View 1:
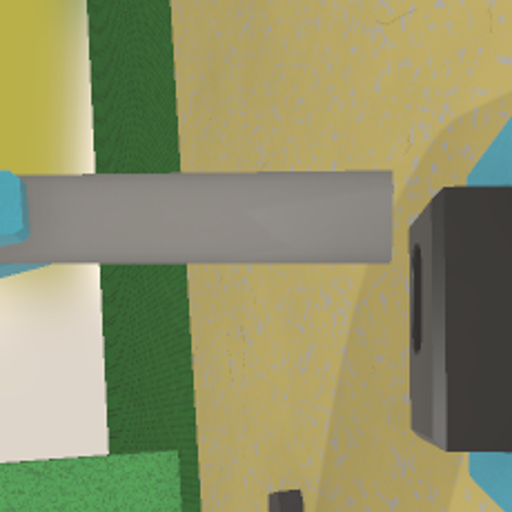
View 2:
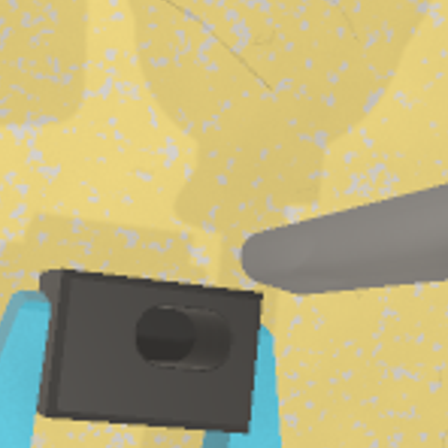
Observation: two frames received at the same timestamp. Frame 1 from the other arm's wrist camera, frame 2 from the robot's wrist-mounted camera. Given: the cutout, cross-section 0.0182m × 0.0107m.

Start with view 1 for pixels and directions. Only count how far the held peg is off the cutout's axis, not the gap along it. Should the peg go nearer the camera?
Yes
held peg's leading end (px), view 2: (282, 263)
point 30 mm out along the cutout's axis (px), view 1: (234, 299)
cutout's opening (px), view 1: (416, 298)
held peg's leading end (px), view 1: (391, 217)
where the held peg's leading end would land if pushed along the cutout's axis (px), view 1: (403, 217)
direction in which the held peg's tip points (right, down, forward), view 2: [-0.31, 0.08, 0.95]
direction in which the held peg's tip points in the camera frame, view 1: [0.99, 0.01, -0.11]
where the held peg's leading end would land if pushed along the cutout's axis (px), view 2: (278, 263)
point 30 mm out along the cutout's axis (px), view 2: (242, 345)
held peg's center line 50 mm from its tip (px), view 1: (125, 218)

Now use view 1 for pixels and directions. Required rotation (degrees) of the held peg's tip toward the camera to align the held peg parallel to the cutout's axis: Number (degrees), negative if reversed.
-3

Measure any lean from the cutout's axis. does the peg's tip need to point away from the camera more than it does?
yes

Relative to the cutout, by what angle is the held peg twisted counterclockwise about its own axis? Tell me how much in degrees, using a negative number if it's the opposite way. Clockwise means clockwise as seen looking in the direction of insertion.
-10
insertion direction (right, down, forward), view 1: [1.00, 0.00, -0.06]
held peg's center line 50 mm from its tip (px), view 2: (423, 238)
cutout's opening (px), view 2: (184, 337)

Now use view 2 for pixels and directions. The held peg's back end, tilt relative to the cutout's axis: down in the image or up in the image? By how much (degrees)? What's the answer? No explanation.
up, 2°
